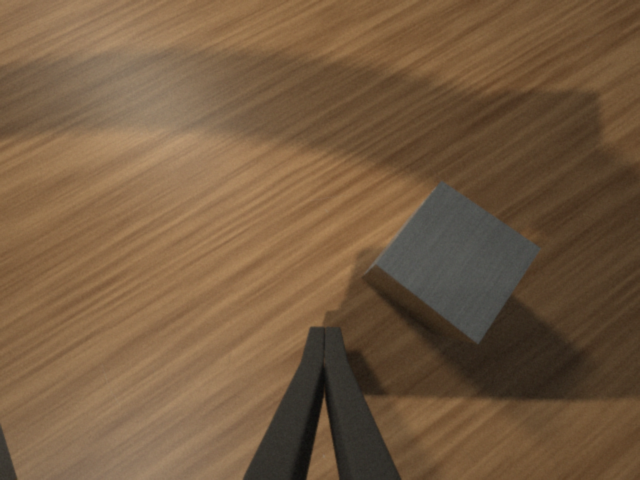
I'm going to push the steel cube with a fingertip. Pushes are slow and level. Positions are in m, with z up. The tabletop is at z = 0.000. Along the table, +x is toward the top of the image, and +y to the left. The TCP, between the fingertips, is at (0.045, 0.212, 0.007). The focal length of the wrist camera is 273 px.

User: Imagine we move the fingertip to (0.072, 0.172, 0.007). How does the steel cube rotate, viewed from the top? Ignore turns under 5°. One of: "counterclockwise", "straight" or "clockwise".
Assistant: straight
